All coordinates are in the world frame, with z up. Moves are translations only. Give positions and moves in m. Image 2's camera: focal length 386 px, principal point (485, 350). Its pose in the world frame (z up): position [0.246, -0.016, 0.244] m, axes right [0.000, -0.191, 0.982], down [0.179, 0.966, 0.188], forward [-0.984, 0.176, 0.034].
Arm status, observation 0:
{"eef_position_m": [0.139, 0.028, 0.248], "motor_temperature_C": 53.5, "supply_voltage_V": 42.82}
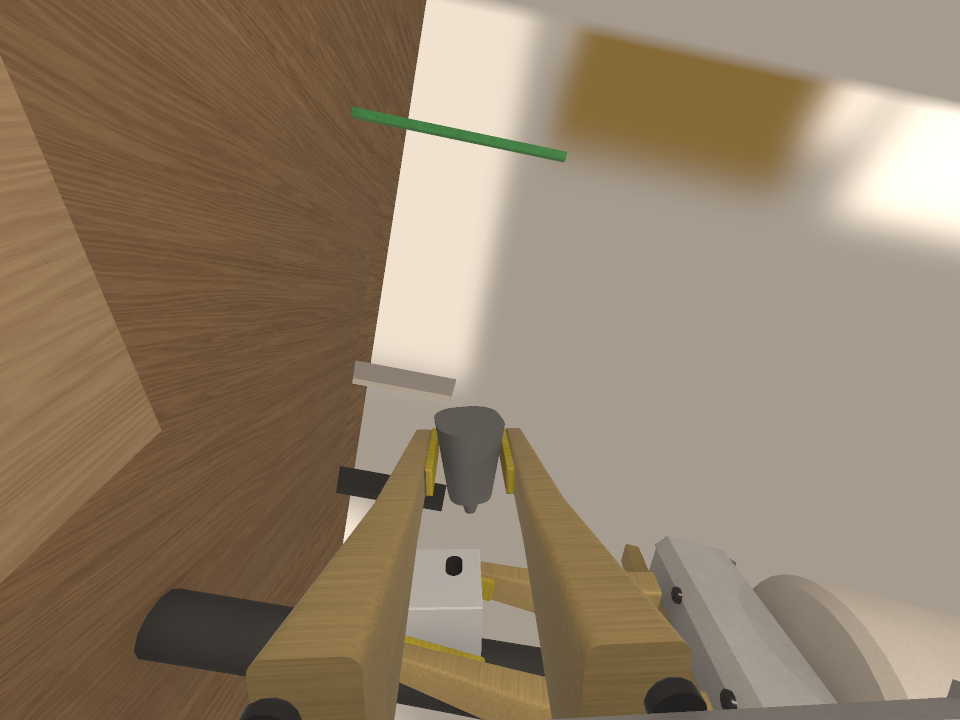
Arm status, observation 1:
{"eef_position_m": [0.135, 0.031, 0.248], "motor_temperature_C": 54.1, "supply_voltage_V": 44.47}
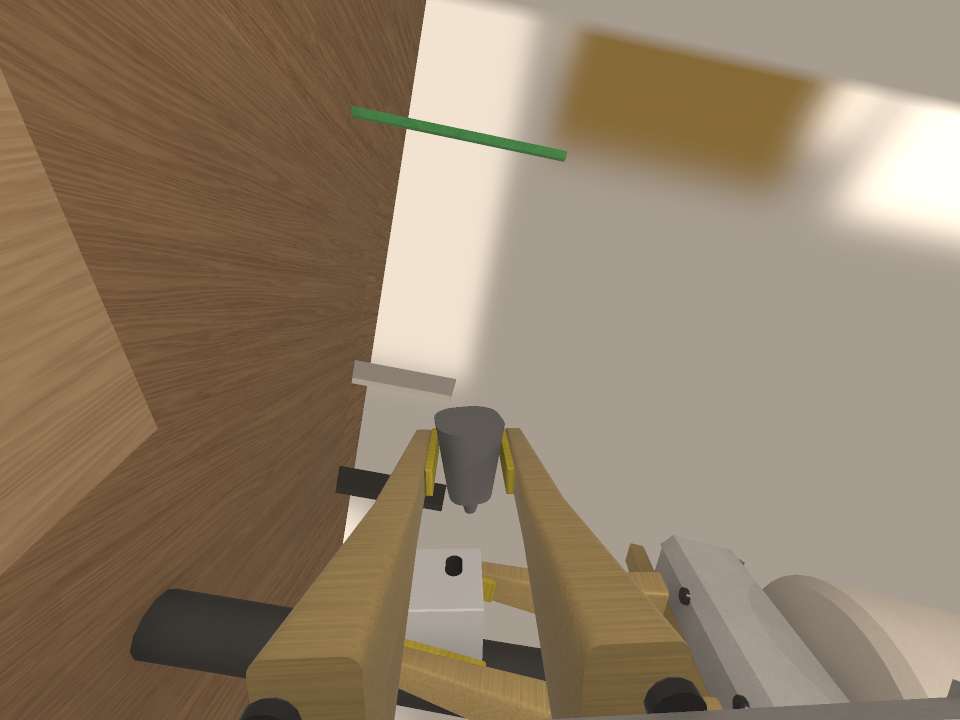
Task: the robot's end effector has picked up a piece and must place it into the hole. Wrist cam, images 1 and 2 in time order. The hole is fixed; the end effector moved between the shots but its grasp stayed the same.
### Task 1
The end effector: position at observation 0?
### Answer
[0.139, 0.028, 0.248]

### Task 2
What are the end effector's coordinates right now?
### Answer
[0.135, 0.031, 0.248]
